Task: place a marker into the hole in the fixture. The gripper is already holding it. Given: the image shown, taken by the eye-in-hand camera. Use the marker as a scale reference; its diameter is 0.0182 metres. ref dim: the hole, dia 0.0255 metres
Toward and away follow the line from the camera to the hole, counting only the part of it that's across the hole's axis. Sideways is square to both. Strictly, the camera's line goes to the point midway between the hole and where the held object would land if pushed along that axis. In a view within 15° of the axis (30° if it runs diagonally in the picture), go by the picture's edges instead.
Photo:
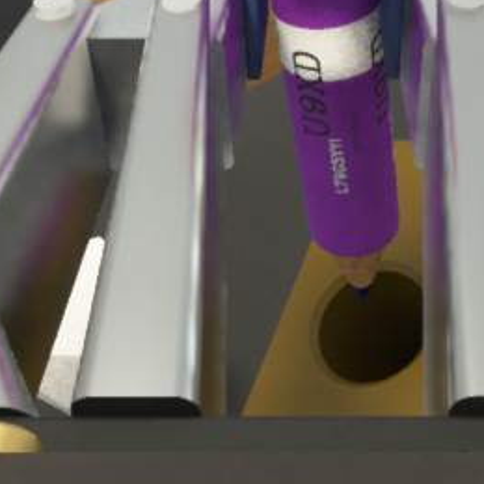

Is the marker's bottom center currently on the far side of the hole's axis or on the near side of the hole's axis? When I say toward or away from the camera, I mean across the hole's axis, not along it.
Far side
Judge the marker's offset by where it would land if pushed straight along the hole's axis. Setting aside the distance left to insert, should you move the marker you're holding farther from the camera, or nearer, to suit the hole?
Nearer
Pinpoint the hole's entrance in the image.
(370, 318)
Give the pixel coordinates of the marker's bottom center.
(363, 294)
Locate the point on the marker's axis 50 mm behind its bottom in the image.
(340, 109)
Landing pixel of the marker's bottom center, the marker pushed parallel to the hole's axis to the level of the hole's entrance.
(369, 304)
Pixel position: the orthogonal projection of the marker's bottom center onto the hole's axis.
(364, 308)
